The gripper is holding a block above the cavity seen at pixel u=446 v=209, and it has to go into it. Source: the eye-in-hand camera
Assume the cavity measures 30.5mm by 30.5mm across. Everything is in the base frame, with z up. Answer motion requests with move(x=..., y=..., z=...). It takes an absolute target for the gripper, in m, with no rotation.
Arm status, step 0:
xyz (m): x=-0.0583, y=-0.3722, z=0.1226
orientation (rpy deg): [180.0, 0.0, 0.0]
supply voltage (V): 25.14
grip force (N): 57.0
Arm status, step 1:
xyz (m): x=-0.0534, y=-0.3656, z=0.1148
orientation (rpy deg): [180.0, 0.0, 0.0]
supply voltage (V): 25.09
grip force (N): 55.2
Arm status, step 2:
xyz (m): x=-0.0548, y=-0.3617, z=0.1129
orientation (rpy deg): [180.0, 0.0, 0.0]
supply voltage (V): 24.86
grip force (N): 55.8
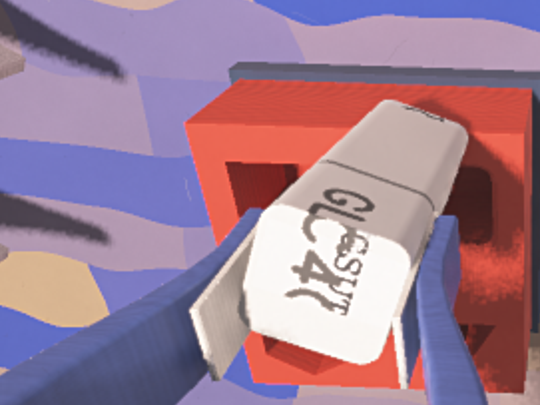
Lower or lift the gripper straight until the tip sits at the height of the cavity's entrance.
move(x=-0.0548, y=-0.3617, z=0.1100)
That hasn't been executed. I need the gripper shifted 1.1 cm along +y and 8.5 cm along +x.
move(x=0.0302, y=-0.3507, z=0.1129)
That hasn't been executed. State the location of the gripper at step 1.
x=-0.0534, y=-0.3656, z=0.1148
